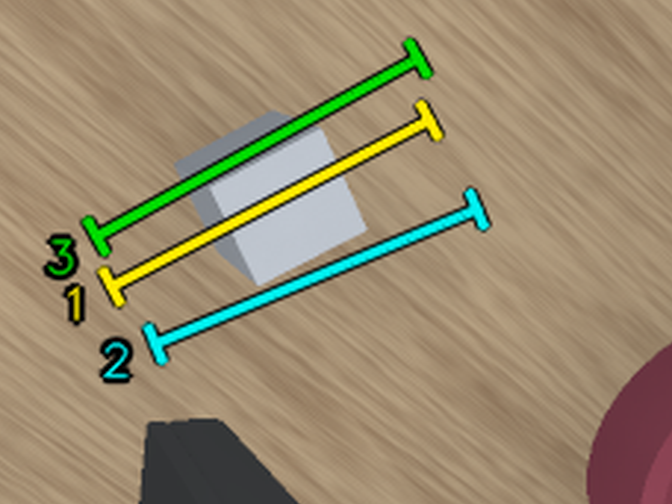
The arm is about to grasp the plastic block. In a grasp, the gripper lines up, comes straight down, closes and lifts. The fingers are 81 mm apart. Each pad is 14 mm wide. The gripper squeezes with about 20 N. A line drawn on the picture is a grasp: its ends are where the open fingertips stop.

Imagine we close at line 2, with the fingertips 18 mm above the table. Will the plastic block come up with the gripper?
No
